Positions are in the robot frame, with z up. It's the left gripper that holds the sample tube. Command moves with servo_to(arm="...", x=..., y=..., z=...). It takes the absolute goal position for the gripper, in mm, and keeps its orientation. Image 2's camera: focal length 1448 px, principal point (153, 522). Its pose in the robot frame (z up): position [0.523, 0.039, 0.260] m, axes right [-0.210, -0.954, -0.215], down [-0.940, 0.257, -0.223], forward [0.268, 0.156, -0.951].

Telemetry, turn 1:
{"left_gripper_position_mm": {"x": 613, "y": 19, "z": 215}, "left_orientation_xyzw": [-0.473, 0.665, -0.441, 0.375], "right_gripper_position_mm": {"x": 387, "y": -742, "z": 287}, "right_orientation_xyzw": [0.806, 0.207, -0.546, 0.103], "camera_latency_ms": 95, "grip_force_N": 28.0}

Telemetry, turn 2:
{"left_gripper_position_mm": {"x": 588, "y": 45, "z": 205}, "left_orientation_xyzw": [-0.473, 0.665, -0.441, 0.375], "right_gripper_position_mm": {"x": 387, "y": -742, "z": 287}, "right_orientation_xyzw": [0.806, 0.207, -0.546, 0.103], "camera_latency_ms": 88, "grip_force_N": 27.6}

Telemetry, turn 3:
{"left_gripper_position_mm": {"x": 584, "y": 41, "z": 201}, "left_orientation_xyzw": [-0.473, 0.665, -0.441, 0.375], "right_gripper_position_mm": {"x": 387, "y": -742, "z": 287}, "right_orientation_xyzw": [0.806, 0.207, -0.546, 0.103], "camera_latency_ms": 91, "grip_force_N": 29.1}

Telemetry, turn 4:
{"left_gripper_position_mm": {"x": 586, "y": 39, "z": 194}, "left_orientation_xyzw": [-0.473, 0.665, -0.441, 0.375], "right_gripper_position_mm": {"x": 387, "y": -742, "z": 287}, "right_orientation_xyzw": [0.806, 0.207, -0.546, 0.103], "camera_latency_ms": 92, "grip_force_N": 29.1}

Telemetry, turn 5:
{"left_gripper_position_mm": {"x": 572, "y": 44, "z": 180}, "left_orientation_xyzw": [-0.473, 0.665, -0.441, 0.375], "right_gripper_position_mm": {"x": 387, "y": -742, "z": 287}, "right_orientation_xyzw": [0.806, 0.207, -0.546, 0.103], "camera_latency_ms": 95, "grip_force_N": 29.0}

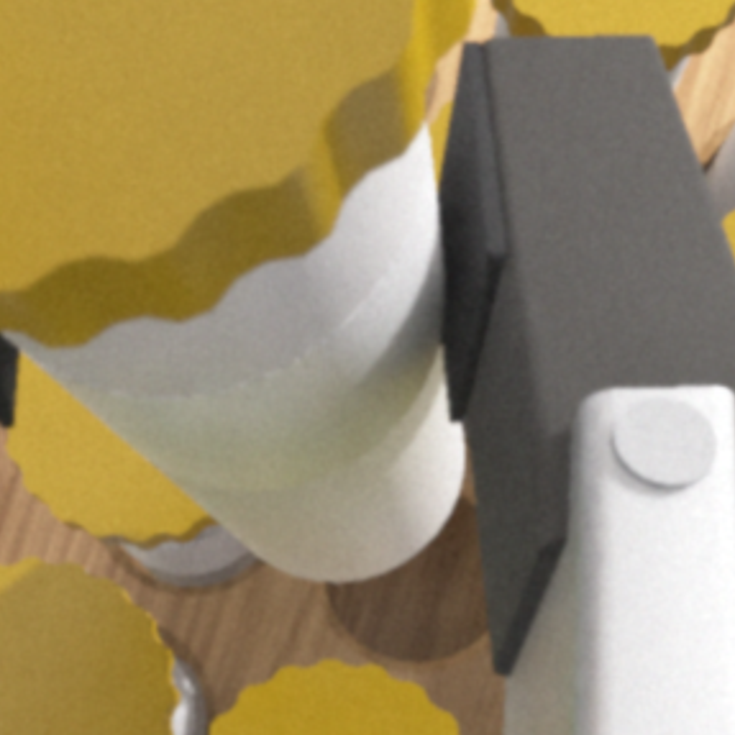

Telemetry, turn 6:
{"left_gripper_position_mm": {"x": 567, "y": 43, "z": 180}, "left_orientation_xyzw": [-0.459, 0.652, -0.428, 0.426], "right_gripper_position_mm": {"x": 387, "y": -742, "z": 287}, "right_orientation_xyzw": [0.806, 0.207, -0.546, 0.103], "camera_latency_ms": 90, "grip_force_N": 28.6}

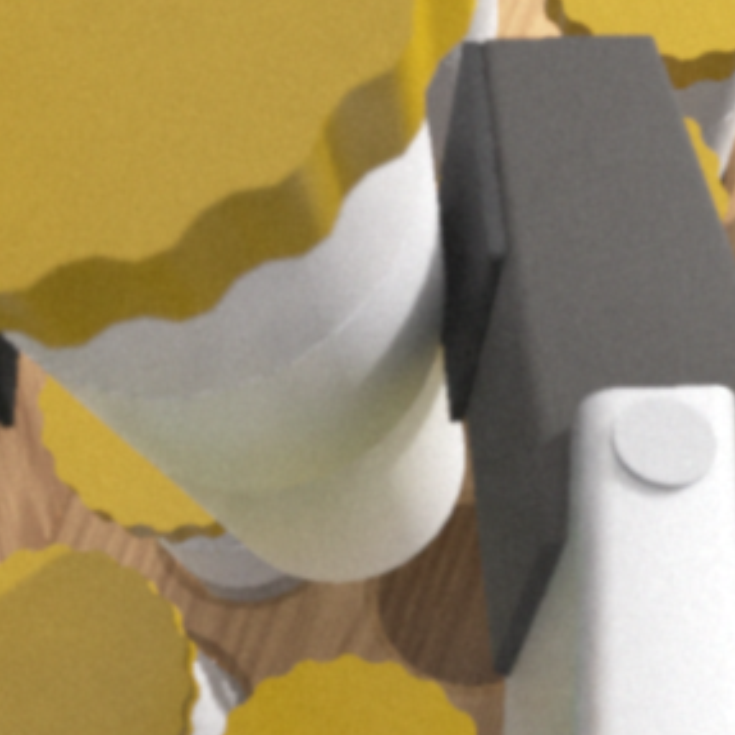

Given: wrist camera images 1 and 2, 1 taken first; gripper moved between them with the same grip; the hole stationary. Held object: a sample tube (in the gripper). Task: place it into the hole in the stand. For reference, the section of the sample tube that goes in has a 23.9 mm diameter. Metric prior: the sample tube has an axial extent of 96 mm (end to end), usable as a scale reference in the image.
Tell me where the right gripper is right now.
{"x": 387, "y": -742, "z": 287}

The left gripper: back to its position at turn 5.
servo_to(arm="left", x=572, y=44, z=180)
